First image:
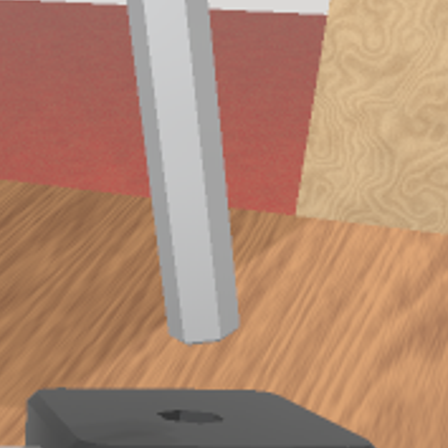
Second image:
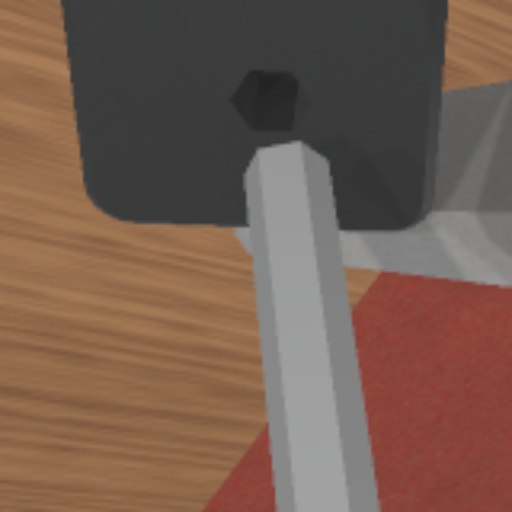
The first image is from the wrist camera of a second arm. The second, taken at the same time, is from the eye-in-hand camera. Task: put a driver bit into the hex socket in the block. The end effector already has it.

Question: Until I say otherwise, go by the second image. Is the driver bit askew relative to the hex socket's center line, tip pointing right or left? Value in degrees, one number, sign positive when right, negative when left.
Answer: -11

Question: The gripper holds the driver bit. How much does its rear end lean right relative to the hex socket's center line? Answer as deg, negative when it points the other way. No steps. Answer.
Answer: +11

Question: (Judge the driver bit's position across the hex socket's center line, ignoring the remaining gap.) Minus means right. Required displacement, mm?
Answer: 2 mm

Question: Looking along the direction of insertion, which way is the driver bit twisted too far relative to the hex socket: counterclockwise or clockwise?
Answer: counterclockwise

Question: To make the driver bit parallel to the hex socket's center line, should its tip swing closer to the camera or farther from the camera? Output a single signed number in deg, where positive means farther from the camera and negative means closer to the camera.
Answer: +13

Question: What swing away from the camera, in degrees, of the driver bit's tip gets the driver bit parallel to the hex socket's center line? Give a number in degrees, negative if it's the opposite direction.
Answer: +13
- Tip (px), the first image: [204, 334]
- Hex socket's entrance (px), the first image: [190, 416]
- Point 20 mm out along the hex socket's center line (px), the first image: [206, 237]
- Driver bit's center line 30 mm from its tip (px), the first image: [172, 50]
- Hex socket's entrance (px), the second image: [271, 101]
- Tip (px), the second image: [285, 164]
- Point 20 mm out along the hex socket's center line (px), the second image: [250, 238]
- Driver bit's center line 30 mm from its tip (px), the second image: [323, 476]
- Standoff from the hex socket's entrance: 10 mm
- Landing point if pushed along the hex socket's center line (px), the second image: [293, 102]
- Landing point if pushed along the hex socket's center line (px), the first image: [196, 420]

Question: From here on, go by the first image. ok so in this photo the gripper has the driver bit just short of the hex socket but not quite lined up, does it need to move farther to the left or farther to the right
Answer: farther to the left

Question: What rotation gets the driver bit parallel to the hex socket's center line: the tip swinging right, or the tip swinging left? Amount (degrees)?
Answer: Left, 11 degrees

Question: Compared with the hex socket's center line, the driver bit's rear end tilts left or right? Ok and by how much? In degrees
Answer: Left, 11 degrees
